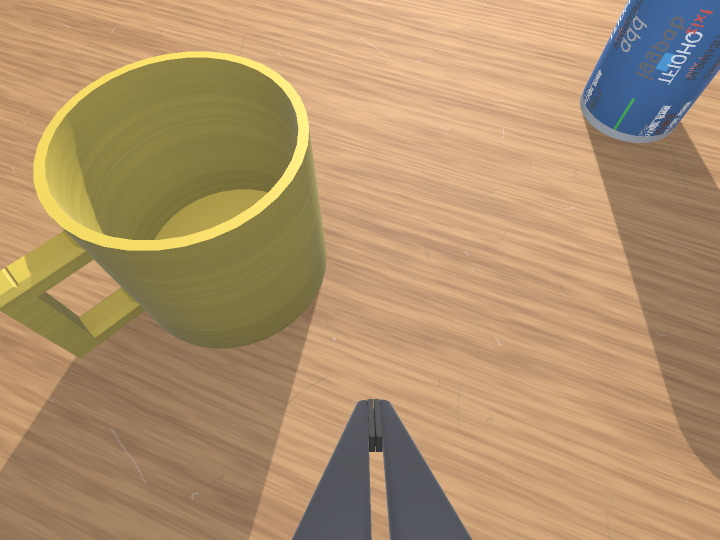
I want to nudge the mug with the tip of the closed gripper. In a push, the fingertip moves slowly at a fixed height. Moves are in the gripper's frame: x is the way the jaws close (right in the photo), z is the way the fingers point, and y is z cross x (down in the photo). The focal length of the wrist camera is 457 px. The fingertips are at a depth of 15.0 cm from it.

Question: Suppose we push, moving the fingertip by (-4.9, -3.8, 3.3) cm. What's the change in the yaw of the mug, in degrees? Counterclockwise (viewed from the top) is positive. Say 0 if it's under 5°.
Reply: 0

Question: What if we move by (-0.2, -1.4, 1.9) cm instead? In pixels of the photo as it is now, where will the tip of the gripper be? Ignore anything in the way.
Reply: (365, 343)

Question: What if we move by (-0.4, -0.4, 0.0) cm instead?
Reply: (360, 393)

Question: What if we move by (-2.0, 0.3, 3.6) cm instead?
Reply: (321, 369)

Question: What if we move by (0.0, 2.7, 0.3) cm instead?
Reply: (373, 471)
